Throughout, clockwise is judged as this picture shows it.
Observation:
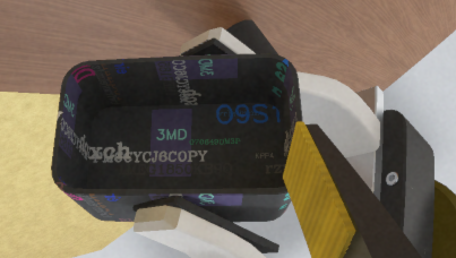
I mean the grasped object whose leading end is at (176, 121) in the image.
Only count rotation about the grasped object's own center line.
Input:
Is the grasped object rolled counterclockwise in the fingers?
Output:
Yes
